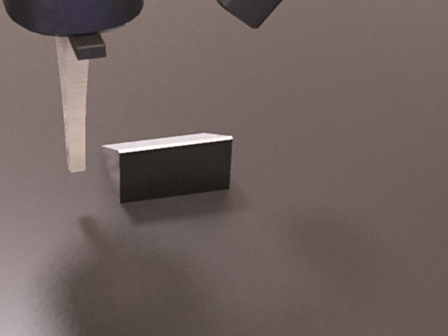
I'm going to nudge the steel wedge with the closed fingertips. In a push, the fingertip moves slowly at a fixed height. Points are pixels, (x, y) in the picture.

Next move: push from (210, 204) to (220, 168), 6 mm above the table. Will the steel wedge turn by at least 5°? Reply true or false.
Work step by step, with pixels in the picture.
In the picture, it goes mostly up.
The center of mass is at (167, 159). Projected to the push's height, it's at (167, 166).
The push's line passes right of the center of mass.
Pushing up, right of the center of mass, turns it counterclockwise.
Answer: true
